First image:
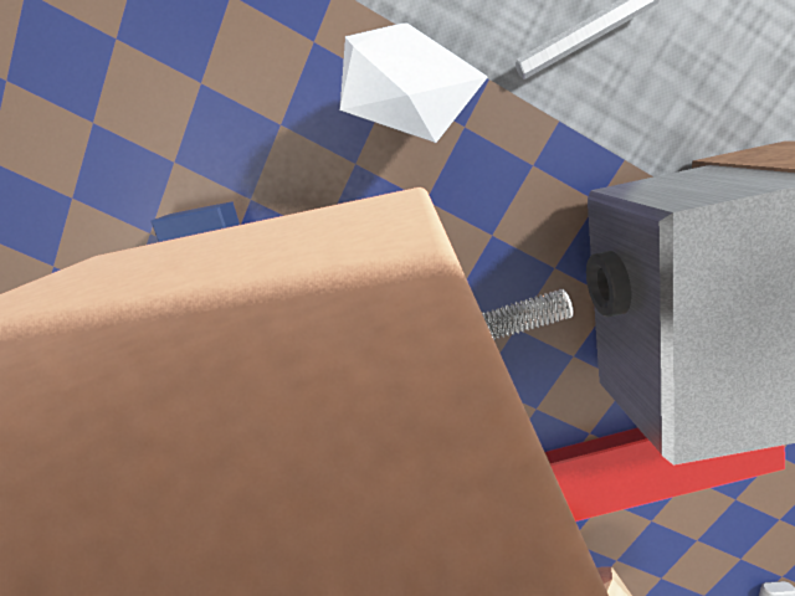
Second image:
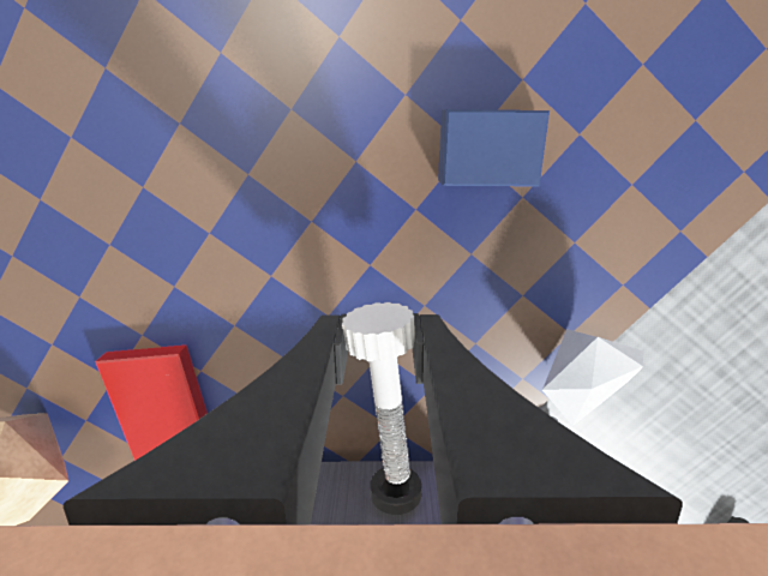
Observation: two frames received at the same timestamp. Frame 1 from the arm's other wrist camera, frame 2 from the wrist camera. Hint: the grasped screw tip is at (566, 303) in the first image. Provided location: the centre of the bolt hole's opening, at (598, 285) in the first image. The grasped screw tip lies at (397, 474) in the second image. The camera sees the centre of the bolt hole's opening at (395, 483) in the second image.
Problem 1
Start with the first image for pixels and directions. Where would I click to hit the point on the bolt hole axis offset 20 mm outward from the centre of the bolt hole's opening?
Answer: (525, 300)
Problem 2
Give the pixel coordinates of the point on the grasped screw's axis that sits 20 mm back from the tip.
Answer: (490, 325)
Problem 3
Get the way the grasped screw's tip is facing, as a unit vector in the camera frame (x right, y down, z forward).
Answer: [0.95, -0.29, -0.07]
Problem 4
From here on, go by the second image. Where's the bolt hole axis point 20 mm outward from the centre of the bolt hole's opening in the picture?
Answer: (395, 435)
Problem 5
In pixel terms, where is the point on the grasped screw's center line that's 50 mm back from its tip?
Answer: (379, 333)
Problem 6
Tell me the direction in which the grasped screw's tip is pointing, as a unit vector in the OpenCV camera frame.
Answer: [0.11, 0.92, 0.37]
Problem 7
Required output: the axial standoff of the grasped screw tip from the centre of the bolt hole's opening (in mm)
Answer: 11.7 mm
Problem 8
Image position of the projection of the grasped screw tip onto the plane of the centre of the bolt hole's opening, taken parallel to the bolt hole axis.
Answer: (397, 502)
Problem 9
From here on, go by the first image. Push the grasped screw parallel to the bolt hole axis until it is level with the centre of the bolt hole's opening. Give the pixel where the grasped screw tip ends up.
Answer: (612, 293)
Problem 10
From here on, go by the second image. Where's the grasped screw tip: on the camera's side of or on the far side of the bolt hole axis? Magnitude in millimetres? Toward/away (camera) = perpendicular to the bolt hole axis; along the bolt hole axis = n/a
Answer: camera's side, 7.8 mm
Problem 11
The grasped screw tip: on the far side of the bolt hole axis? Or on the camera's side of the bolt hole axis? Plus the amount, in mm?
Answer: camera's side, 7.8 mm
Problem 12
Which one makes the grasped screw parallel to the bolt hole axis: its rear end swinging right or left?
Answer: right
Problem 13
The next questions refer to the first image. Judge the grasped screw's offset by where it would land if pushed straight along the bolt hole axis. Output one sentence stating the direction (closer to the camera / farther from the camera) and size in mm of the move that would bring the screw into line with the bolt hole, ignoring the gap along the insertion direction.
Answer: Move it 7.3 mm farther from the camera.
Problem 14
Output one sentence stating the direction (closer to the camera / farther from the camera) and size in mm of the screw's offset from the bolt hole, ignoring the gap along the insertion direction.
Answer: The screw is 7.3 mm closer to the camera.
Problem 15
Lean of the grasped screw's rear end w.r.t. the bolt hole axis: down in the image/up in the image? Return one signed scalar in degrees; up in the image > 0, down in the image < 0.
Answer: -5.3
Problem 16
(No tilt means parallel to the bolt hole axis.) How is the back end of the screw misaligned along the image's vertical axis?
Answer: Tilted down
